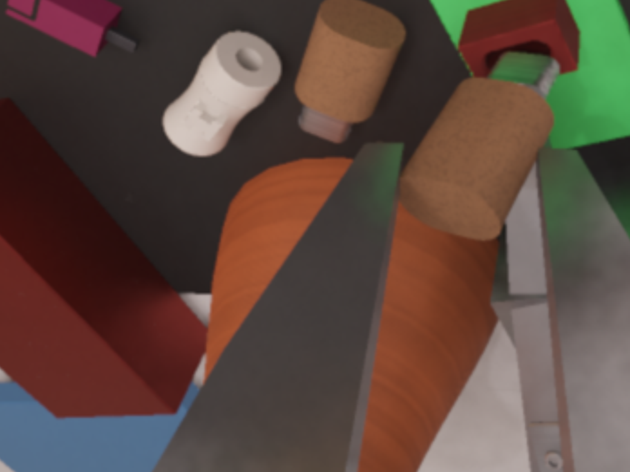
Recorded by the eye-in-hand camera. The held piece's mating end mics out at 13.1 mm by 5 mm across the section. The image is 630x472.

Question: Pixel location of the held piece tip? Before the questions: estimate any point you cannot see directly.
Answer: (530, 62)

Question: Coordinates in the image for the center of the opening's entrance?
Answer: (517, 59)

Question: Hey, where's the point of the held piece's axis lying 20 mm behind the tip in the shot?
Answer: (489, 133)

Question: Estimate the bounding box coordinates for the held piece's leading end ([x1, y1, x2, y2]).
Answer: [502, 51, 559, 74]

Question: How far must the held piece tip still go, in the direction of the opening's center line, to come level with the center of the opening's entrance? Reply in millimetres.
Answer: 3 mm

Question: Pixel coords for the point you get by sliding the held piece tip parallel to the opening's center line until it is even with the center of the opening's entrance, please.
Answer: (531, 52)

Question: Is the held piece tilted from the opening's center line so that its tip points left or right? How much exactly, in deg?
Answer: 16.1° right

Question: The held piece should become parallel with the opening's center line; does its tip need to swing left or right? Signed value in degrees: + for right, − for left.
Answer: -16.1

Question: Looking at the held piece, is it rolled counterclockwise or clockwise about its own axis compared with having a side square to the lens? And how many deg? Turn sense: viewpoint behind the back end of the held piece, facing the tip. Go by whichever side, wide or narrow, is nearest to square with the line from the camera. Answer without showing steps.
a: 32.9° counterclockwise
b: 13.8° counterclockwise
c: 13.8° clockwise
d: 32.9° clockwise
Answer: a

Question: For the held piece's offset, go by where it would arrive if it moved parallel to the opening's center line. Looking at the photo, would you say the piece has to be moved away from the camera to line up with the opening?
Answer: Yes

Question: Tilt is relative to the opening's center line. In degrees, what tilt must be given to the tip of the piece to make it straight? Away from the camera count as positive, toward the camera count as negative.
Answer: +8.7°

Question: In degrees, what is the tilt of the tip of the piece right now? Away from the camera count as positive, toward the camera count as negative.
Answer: -8.7°

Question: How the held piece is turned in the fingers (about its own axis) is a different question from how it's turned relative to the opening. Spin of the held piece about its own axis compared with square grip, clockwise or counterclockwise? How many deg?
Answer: 16.6° counterclockwise

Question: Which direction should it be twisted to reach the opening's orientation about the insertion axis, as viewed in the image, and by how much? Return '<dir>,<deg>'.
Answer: counterclockwise,11.5
